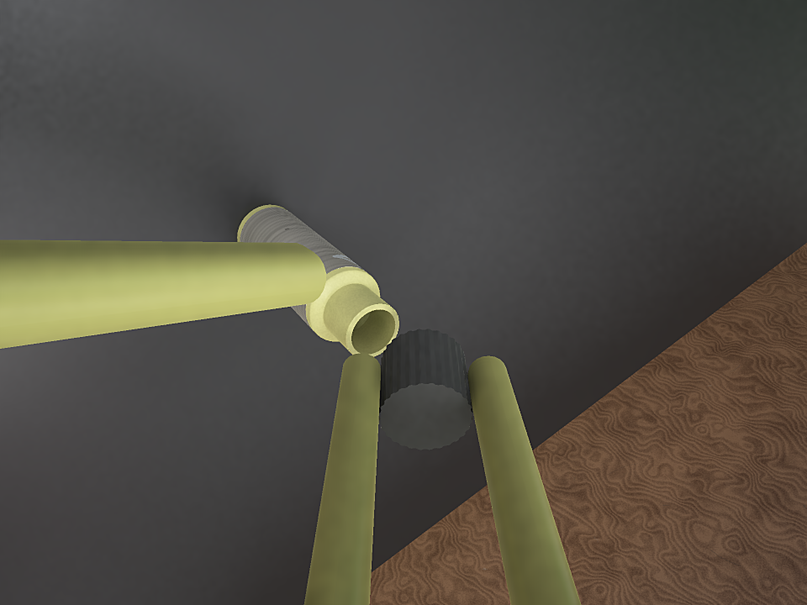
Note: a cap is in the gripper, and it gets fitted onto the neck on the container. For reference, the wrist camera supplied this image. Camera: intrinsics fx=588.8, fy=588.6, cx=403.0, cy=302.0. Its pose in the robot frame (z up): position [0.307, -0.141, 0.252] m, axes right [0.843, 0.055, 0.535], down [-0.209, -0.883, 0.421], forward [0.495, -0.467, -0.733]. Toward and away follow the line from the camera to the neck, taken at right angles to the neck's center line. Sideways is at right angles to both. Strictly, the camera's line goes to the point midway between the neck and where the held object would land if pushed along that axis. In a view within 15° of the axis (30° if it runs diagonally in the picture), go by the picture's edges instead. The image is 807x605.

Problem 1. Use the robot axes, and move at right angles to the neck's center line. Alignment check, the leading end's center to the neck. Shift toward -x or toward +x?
-x
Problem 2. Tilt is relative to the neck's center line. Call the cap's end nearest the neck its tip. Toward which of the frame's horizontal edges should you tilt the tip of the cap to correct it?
Toward the bottom edge
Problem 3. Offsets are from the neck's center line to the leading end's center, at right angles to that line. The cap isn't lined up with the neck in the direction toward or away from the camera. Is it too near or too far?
Too far
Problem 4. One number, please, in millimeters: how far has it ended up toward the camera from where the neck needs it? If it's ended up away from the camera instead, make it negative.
-3 mm
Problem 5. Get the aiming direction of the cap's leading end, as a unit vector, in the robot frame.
[0.52, 0.12, -0.84]
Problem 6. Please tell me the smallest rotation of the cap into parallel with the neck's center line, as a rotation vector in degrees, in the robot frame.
[-7, 32, 0]
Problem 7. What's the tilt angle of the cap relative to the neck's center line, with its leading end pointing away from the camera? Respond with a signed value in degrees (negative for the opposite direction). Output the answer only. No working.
17
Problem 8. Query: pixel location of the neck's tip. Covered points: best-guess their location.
[373, 332]
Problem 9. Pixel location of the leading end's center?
[423, 362]
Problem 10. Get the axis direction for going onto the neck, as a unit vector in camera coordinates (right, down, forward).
[-0.53, -0.42, 0.73]
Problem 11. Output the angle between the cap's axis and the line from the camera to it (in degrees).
41 degrees
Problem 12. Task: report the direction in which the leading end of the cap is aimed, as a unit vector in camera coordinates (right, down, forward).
[0.00, -0.57, 0.82]
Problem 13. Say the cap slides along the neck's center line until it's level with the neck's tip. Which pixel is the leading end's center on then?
[385, 328]
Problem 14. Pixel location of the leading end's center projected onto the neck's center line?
[410, 366]
